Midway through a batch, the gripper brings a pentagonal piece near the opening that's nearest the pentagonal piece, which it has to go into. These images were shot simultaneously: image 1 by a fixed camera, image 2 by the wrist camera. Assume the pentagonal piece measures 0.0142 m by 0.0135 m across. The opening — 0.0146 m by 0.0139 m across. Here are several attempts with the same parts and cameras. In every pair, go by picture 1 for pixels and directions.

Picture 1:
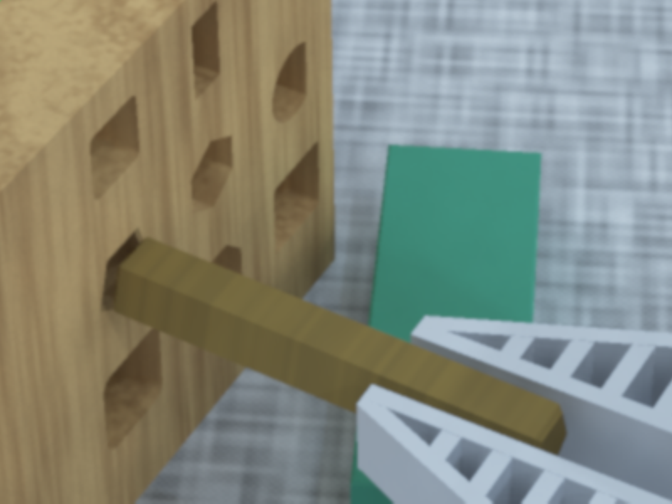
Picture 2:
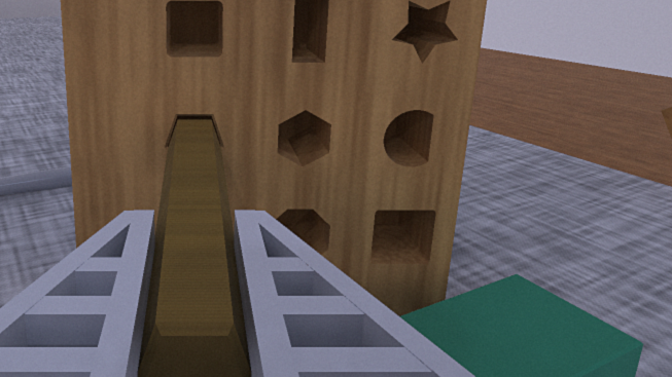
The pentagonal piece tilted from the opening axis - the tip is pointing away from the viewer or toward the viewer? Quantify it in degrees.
0 degrees
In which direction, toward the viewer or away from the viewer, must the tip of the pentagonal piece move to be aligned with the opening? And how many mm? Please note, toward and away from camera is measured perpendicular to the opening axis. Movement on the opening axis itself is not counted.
0.0 mm
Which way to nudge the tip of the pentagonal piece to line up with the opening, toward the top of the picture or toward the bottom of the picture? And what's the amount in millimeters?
0.0 mm
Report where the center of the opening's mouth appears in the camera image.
(124, 272)
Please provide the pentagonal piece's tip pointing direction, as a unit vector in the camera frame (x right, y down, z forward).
[-0.83, -0.31, 0.47]

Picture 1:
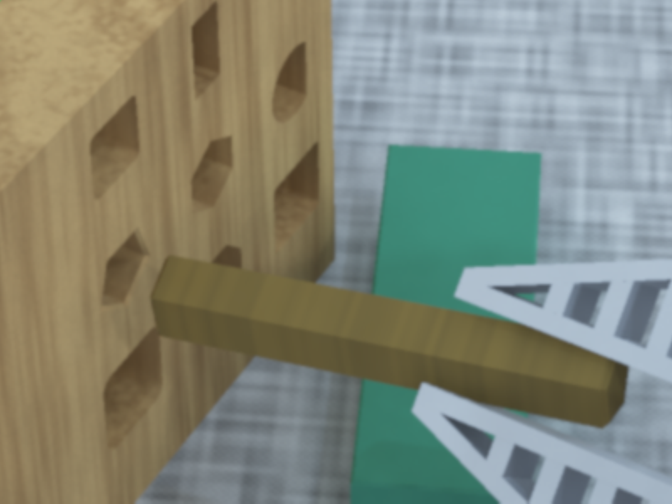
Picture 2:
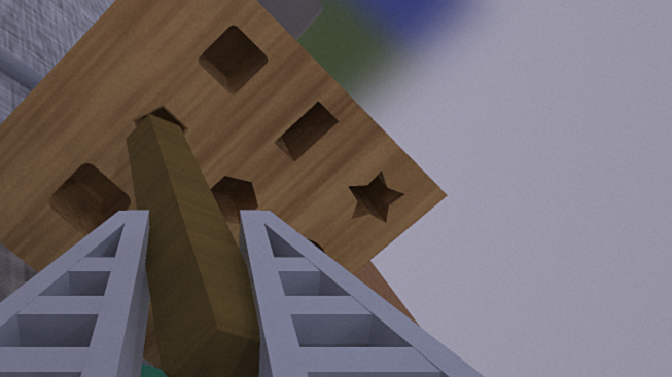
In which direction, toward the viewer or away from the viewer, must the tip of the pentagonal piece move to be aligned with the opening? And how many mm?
away, 1.5 mm
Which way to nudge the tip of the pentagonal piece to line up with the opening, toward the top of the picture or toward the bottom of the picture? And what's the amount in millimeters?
up, 0.6 mm
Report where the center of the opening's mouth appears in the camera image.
(124, 272)
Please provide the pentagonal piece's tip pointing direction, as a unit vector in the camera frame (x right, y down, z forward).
[-0.88, -0.14, 0.45]

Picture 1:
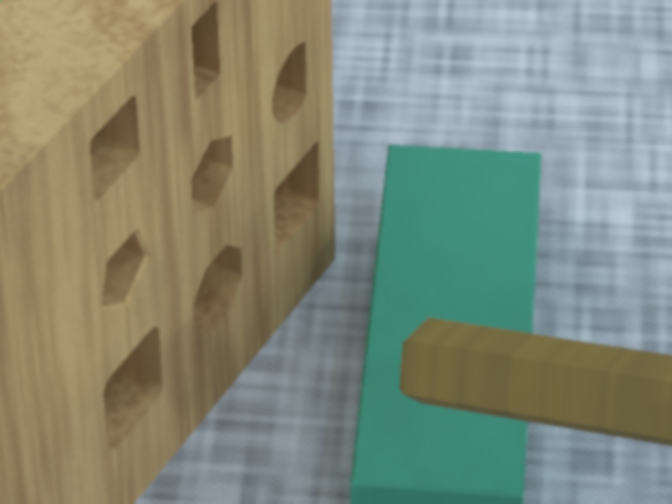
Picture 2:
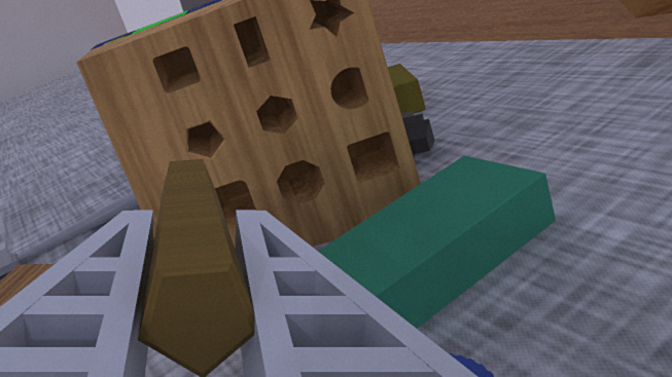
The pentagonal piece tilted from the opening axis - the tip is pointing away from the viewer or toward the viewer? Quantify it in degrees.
away, 5 degrees
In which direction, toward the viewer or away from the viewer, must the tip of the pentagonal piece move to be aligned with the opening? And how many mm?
away, 8.9 mm
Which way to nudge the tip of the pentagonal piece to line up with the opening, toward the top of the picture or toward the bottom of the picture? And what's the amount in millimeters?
down, 4.7 mm
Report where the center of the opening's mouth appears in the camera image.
(124, 272)
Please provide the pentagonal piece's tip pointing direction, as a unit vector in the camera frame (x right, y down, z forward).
[-0.85, -0.09, 0.52]
